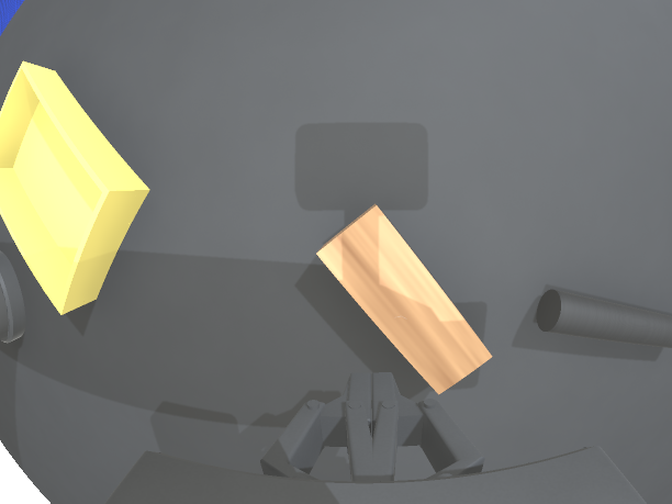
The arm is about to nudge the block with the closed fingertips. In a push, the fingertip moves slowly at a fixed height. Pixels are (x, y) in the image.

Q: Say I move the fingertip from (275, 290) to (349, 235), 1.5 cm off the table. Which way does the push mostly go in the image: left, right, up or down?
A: right

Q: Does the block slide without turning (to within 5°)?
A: No
